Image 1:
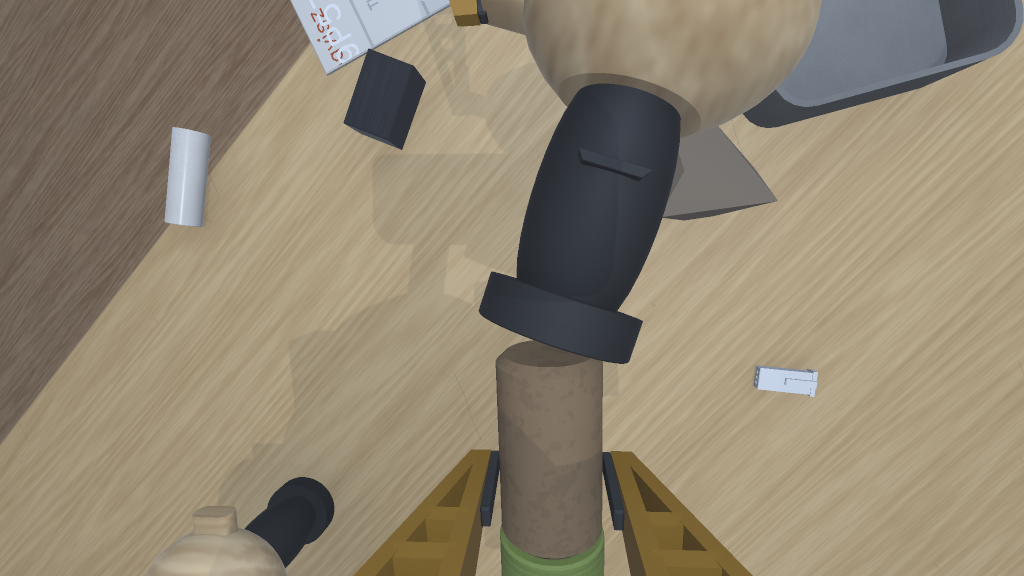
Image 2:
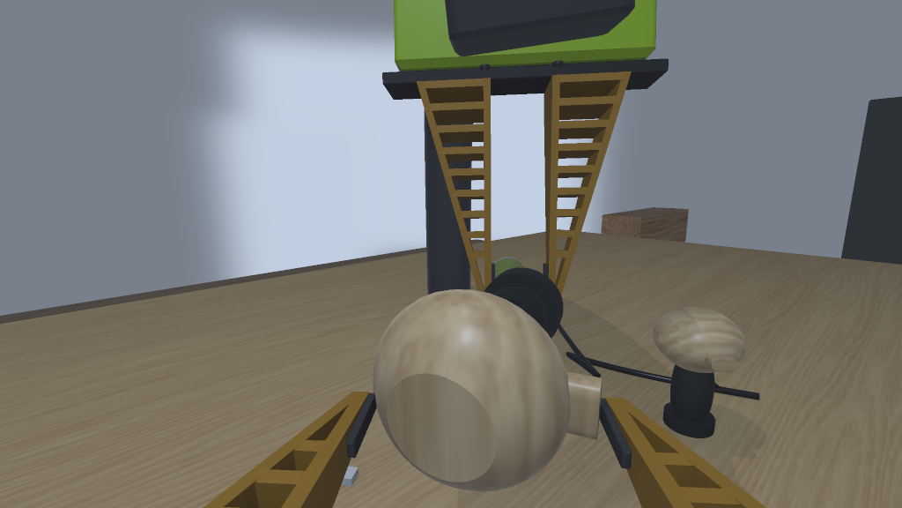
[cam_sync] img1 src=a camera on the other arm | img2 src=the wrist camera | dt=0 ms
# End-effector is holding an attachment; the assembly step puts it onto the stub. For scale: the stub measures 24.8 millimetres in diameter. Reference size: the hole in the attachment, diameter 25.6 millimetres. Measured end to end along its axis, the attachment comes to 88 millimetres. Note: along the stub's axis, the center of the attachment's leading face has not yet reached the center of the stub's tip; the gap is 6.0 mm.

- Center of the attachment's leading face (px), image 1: [552, 335]
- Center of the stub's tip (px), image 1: [548, 351]
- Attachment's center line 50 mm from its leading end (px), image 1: [627, 109]
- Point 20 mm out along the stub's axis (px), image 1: [546, 266]
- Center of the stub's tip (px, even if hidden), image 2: [524, 316]
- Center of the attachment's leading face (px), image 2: [523, 304]
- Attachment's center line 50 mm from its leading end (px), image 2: [487, 357]
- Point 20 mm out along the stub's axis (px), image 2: [529, 329]
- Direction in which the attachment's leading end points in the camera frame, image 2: [0.41, -0.24, 0.88]
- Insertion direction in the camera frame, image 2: [0.09, -0.11, 0.99]
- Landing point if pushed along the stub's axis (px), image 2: [522, 301]
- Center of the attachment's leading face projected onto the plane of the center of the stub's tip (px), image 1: [552, 361]

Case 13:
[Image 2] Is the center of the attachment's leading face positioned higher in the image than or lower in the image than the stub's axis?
Higher

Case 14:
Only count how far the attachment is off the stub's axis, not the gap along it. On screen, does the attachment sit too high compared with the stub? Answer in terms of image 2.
Yes

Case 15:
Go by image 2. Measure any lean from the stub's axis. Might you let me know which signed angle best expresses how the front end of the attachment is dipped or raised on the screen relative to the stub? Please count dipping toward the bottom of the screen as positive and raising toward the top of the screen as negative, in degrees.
-8°

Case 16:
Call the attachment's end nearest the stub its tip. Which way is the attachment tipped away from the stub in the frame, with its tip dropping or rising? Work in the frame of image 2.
rising

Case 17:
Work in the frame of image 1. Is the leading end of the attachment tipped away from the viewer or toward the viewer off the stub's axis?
Toward

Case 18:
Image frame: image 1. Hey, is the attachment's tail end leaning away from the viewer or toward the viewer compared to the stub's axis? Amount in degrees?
Away, 9°
